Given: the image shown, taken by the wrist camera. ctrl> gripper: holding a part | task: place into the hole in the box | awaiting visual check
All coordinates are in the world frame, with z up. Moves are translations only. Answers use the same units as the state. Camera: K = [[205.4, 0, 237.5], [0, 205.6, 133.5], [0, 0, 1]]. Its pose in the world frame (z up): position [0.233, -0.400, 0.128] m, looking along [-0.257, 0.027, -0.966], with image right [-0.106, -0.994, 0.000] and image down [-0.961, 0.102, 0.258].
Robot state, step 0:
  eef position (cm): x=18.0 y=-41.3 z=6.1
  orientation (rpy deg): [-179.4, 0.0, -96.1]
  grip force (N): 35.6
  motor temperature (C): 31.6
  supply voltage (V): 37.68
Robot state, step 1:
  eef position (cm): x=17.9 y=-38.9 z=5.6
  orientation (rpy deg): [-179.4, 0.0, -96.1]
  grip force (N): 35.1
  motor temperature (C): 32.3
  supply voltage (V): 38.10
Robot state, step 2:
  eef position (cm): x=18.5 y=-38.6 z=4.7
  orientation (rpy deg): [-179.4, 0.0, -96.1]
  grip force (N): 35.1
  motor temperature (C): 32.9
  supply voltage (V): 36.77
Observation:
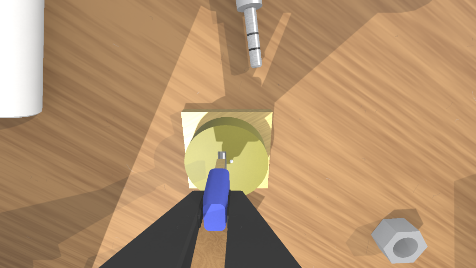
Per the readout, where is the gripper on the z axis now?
4.7 cm
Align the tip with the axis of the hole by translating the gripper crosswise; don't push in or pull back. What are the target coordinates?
x=18.5 y=-38.6 z=4.7
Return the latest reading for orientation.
[-179.4, 0.0, -96.1]
